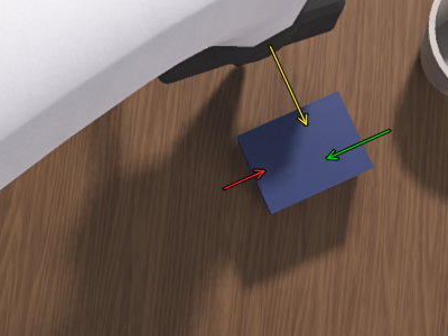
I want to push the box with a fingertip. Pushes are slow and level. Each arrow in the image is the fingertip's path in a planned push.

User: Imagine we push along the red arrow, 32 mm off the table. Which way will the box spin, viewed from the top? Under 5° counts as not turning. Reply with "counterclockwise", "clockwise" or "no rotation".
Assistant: no rotation
